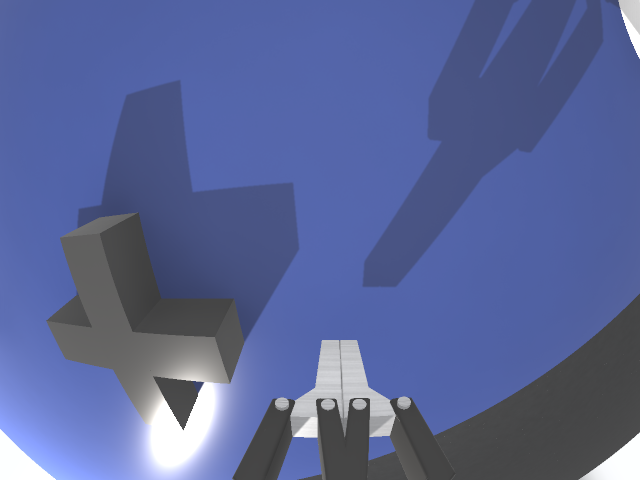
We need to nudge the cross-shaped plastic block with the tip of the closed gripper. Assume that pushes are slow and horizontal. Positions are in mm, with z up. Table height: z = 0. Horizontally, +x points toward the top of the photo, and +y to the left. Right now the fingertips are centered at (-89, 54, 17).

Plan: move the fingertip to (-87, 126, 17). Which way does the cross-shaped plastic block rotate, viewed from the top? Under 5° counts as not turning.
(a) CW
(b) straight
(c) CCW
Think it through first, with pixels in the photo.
The push goes from (339, 351) to (183, 337).
In the photo, it goes mostly left.
The center of mass is at (135, 334).
The push's line passes through the center of mass.
Pushing left, through the center of mass, slides it with almost no turn.
Answer: b

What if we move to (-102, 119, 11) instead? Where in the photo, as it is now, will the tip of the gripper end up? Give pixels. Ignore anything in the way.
(207, 355)

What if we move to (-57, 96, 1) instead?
(244, 268)

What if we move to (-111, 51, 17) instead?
(342, 383)

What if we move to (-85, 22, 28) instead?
(414, 357)
